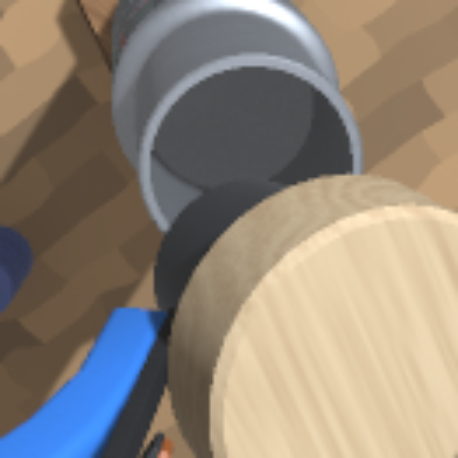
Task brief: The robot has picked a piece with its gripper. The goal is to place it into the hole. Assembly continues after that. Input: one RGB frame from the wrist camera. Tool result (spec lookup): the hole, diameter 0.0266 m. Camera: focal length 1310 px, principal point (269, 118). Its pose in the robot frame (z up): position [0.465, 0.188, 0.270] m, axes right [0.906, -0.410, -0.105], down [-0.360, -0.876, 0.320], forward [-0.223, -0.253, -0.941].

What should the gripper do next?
Tilt the piece's back end 17° left and 6° closer to the camera, pivoting on its leading end. Move the piece 5.3 mm right and 8.3 mm closer to the camera. Then push it straight in.

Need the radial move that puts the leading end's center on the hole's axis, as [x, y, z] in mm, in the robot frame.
[6.1, 7.6, -1.5]

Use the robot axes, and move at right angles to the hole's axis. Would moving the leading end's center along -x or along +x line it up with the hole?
+x

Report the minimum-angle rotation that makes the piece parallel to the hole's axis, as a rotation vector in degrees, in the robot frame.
[-8, -16, 2]

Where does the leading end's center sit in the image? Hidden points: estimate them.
(241, 268)

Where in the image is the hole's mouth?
(252, 166)

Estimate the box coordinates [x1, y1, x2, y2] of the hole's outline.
[149, 66, 352, 263]

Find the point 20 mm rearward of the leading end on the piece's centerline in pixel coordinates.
(313, 328)

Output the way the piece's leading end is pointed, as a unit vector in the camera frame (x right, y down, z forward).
[-0.41, -0.22, 0.88]

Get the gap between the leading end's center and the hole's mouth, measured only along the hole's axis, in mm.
12.6

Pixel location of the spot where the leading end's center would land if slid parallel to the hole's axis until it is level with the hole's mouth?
(232, 236)
